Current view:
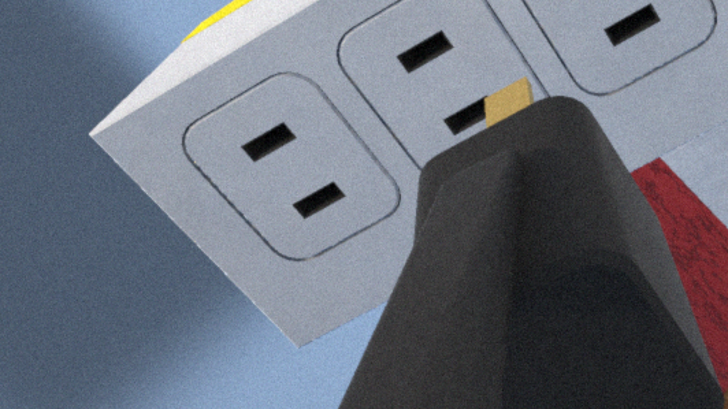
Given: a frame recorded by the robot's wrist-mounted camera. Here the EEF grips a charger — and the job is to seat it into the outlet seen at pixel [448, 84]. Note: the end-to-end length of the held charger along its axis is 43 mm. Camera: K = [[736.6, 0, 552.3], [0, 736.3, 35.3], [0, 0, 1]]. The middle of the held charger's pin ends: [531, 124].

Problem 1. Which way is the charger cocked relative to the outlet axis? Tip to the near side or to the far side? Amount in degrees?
near side, 4°

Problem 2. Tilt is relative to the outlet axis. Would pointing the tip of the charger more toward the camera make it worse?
Yes

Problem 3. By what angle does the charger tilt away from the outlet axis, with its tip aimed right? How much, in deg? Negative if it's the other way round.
-2

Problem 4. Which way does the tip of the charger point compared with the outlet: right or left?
Left

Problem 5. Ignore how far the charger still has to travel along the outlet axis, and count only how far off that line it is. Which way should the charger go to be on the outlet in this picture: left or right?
left

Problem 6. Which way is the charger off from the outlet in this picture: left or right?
right

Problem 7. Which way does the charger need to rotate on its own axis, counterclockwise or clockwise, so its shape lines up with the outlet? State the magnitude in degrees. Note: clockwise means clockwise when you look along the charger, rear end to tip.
counterclockwise, 1°

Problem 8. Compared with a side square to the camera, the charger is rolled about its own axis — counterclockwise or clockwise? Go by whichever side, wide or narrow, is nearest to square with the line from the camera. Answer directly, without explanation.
counterclockwise

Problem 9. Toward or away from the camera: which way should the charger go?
Away from the camera

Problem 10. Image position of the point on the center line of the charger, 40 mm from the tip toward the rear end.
[570, 367]

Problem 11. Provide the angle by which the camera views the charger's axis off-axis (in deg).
33°

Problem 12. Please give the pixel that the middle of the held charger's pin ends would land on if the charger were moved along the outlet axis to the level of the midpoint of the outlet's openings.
[526, 81]
